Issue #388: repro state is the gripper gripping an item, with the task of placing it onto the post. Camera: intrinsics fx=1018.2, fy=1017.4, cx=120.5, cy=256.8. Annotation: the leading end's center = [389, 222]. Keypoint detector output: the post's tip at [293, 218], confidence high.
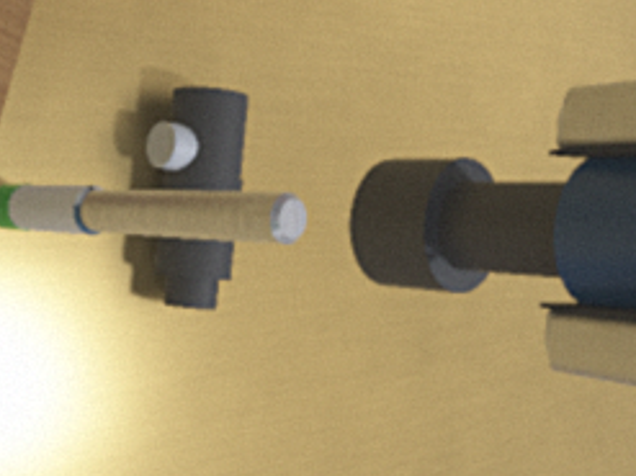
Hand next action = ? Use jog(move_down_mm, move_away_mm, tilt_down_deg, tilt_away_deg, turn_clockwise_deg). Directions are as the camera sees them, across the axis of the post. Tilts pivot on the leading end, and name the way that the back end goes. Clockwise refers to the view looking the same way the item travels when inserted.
jog(0.0, 0.0, 0, 0, 0)
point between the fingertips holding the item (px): [569, 230]
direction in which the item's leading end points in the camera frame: [-0.62, -0.06, 0.79]
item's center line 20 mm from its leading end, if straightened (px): [513, 227]
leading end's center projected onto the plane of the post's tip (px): [293, 218]
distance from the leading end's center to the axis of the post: 0.0 mm
